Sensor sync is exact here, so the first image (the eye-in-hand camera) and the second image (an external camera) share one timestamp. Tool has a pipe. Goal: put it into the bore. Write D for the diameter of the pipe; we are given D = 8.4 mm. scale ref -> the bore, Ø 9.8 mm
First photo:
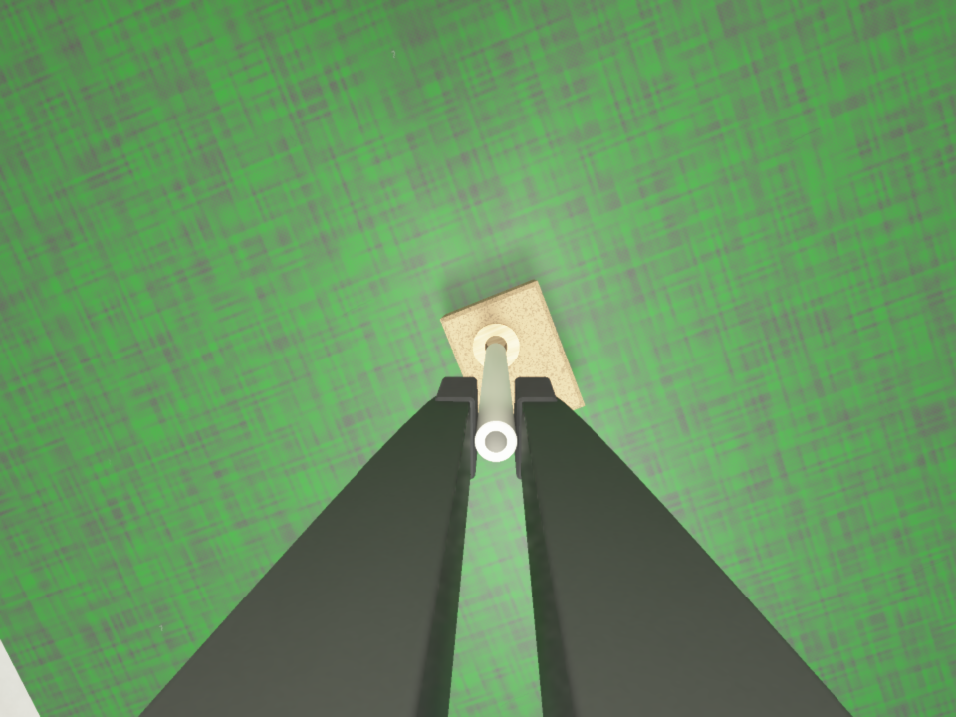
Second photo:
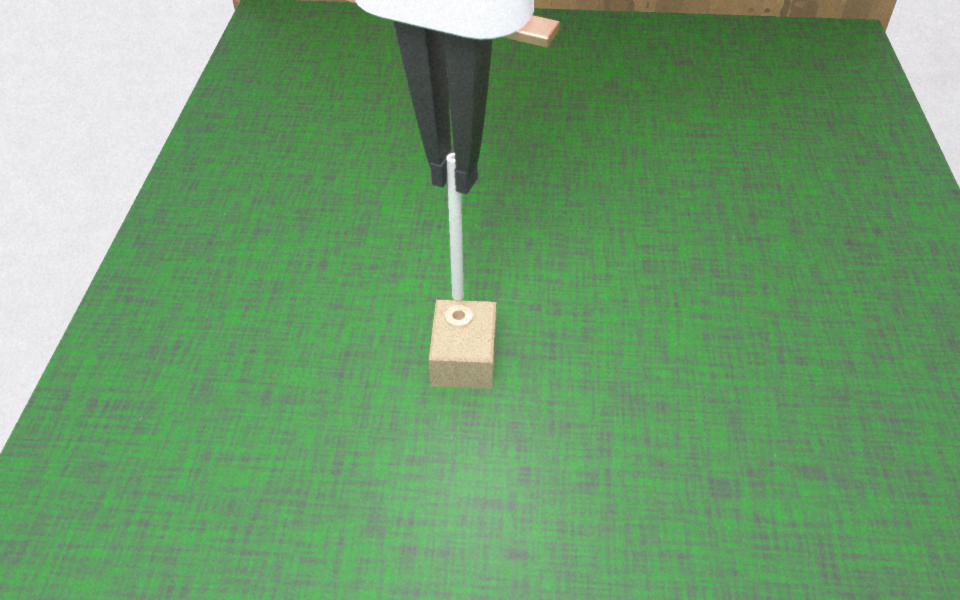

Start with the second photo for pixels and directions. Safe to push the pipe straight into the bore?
Yes. It's lined up and straight, so push it straight in.
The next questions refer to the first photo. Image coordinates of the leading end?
[495, 353]
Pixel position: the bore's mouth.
[496, 346]
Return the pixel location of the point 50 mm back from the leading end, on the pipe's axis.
[495, 376]
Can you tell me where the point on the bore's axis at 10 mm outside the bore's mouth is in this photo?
[496, 349]
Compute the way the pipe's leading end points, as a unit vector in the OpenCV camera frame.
[0.03, -0.15, 0.99]
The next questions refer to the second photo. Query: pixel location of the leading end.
[458, 296]
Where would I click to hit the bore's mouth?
[458, 315]
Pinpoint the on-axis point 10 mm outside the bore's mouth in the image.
[458, 305]
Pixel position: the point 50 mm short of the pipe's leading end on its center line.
[456, 244]
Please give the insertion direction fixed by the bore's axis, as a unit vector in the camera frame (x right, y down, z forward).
[0.00, 0.69, 0.72]
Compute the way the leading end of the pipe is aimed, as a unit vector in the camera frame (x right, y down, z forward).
[0.00, 0.69, 0.73]
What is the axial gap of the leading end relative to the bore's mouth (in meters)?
0.0203 m
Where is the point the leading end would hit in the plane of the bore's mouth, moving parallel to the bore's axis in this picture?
[458, 315]
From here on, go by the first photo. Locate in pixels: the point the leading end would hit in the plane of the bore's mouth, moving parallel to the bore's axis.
[495, 347]
